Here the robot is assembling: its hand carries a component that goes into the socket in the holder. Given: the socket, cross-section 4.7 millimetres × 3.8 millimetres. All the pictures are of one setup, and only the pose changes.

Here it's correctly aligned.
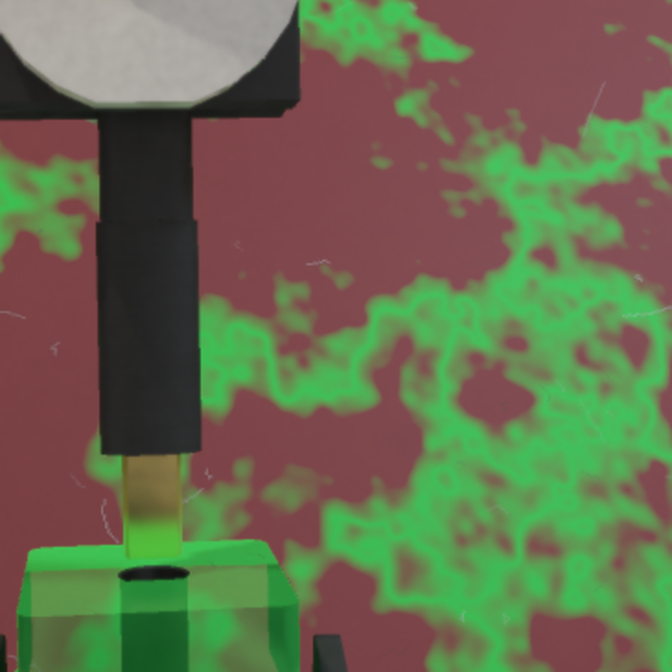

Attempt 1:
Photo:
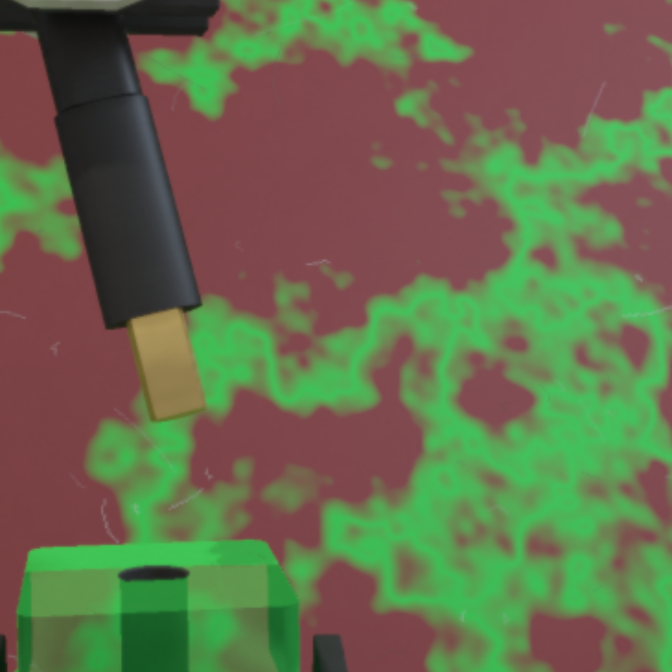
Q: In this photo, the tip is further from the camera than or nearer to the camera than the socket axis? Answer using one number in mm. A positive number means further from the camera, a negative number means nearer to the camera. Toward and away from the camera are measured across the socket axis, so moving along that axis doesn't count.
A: 0.0
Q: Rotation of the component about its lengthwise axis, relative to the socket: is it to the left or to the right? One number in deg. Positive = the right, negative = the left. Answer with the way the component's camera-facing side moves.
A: 0
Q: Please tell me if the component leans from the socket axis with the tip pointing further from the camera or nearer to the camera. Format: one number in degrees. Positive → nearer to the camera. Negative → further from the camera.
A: 14
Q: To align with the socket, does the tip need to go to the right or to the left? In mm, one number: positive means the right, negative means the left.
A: -2.0
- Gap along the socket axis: 11.0 mm

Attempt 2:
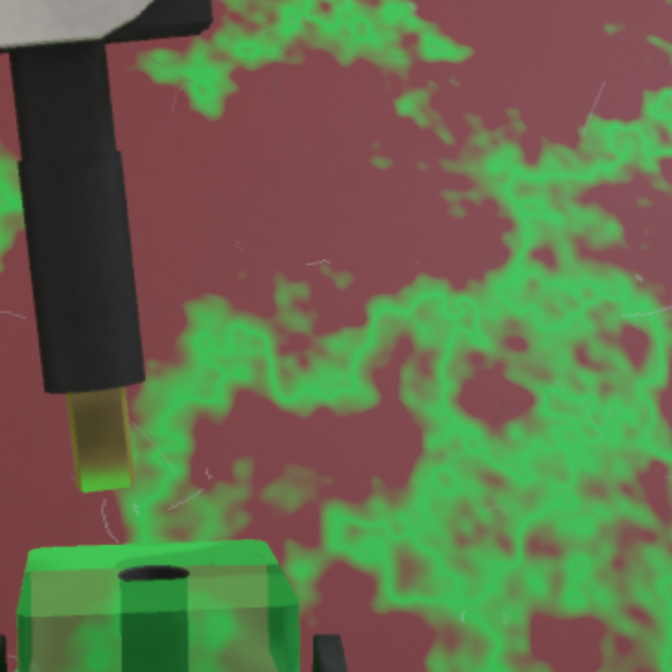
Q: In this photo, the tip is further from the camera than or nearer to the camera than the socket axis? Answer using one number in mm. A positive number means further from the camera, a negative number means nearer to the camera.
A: 1.3
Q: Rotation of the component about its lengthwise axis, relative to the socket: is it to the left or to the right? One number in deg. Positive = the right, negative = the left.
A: 0
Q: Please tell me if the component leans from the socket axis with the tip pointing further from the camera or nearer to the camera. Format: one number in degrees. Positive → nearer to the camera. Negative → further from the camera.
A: -6
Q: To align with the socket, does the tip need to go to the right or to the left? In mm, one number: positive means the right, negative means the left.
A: 3.2
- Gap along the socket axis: 6.1 mm
